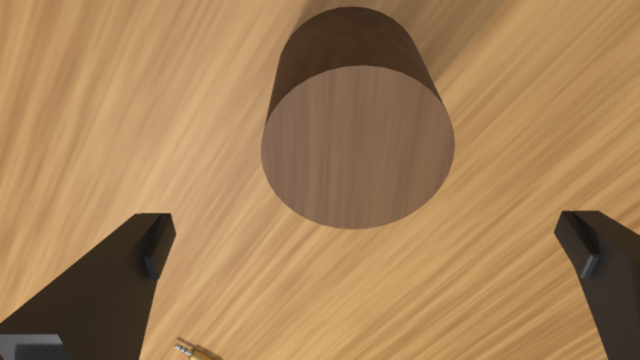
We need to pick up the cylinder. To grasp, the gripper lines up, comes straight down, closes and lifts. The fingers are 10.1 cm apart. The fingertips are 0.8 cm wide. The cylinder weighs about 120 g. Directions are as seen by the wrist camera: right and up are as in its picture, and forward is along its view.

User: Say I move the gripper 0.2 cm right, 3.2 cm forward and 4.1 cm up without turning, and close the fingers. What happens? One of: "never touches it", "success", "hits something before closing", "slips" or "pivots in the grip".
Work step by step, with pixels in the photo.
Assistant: Open fingertips: [211, 93] and [513, 90]
Their height above the table: 4.8 cm
Way in: clear.
The fingers overlap it by 1.4 cm from their tips.
Width at the pads: 5.7 cm
Once gripped, the pads press on it about 25° from head-on.
Weight: about 120 g
Center of mass: [352, 113], 1.7 cm horizontally from the middle of where it's gripped
The pads can hold that.
Answer: success

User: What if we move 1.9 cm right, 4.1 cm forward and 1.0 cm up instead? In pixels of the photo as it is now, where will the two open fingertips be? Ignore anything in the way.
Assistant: [263, 183] and [549, 181]

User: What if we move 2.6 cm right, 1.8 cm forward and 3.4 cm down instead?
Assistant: [277, 330] and [610, 329]

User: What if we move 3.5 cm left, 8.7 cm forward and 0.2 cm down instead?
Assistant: [158, 209] and [379, 208]
